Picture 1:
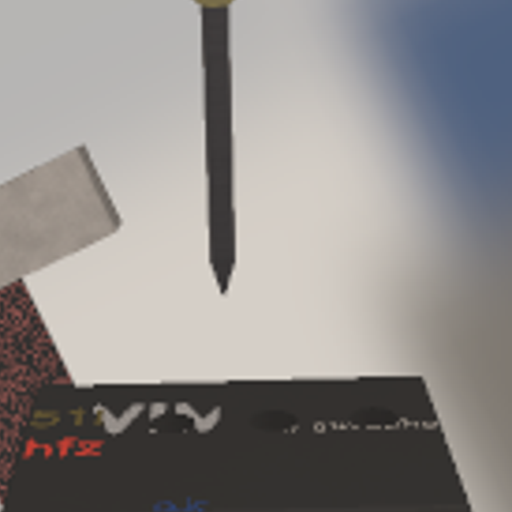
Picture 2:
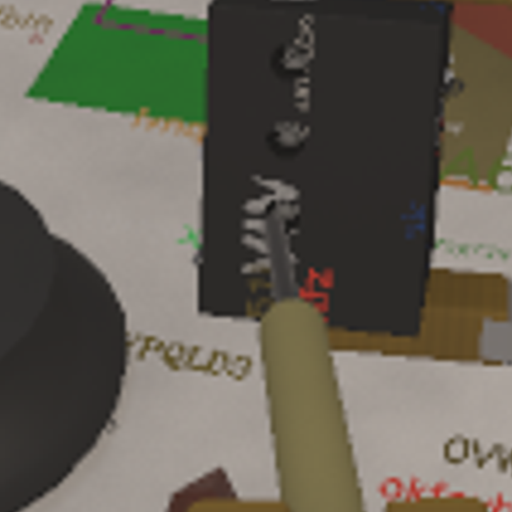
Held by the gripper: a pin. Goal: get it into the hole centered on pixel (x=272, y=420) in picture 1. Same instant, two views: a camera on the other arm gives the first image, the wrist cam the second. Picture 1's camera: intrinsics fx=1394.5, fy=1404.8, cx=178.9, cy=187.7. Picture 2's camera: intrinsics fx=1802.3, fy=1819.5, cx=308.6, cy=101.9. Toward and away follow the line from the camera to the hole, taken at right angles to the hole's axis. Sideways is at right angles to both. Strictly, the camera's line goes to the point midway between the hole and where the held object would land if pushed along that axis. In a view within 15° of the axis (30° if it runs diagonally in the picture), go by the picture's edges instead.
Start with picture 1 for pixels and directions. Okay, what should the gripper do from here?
Tilt the pin's back end 13° away from the viewer, pivoting on its tip. Move the pin 5 mm to the right. Then guide it straight in.
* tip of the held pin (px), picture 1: x=223, y=294
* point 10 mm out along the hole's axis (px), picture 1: x=270, y=327
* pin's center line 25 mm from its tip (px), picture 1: x=216, y=58
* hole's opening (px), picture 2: x=285, y=140
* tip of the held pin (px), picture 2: x=271, y=214
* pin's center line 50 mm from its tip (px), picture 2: x=306, y=412
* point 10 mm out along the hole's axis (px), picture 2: x=273, y=167
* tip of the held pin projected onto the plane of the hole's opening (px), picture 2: x=288, y=174
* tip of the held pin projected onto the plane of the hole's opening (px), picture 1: x=227, y=424
